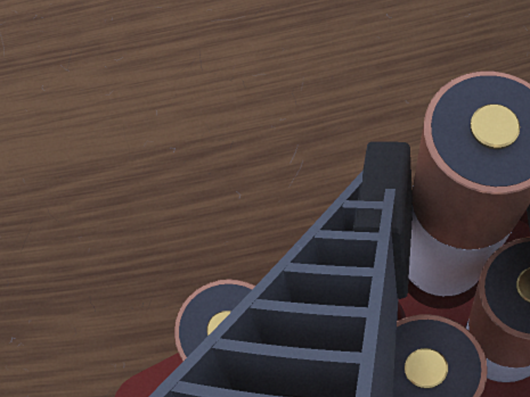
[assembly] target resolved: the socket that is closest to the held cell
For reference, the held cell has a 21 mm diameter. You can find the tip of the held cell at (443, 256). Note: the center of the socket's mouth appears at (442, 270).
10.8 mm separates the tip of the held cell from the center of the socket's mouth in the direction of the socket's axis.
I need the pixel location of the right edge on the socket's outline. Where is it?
(484, 273)

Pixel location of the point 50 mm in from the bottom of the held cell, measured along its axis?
(474, 179)

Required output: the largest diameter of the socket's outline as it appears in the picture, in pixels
84 px

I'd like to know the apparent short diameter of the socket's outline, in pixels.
75 px

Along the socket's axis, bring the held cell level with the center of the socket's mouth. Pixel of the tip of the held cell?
(442, 270)

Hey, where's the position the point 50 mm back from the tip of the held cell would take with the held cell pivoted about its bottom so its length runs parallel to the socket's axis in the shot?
(453, 158)

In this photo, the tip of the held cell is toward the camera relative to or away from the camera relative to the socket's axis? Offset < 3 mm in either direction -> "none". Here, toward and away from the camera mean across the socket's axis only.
none

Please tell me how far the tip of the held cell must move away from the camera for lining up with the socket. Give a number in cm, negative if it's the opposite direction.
0.0

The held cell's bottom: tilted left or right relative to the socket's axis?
left

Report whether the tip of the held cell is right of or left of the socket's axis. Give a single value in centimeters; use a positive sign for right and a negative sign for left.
0.0

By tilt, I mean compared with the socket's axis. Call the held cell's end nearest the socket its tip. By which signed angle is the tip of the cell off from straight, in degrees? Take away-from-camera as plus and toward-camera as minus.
+5°

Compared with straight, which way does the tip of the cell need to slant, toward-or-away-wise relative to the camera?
Toward the camera
